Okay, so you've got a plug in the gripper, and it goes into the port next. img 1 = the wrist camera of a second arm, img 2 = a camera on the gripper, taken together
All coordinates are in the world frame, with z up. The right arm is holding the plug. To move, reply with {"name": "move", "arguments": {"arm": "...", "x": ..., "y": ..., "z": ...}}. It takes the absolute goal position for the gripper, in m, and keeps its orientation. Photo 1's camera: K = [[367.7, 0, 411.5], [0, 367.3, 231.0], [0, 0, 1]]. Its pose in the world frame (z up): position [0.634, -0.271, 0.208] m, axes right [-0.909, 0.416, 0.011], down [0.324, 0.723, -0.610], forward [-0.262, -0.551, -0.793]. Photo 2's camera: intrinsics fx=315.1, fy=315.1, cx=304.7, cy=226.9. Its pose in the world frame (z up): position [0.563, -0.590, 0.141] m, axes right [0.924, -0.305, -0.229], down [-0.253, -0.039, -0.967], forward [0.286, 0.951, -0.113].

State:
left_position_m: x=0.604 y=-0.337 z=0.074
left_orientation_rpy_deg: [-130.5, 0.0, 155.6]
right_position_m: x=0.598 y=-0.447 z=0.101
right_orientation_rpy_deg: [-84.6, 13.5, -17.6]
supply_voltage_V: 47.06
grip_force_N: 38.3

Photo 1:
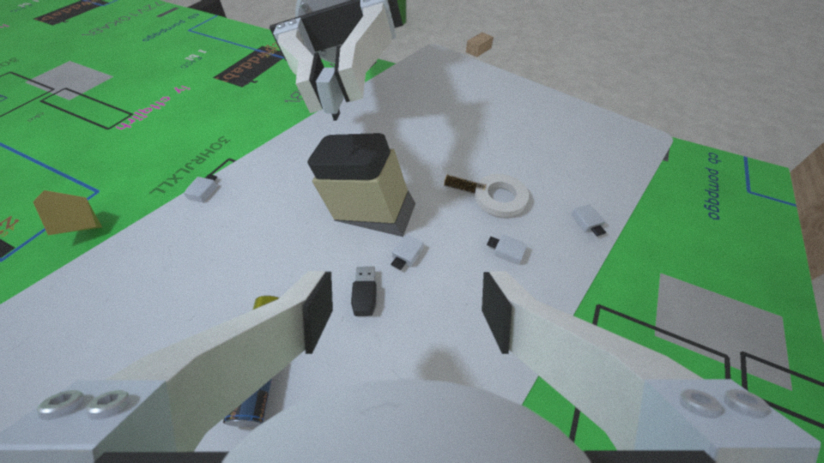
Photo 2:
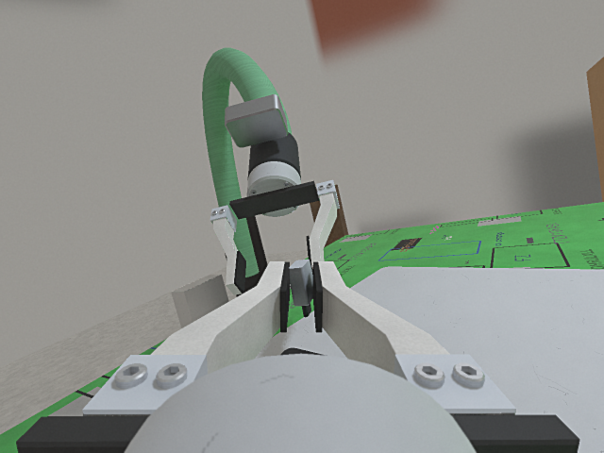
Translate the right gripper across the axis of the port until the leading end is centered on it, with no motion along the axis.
{"name": "move", "arguments": {"arm": "right", "x": 0.595, "y": -0.450, "z": 0.101}}
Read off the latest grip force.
38.3 N
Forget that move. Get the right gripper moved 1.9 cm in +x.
{"name": "move", "arguments": {"arm": "right", "x": 0.617, "y": -0.447, "z": 0.101}}
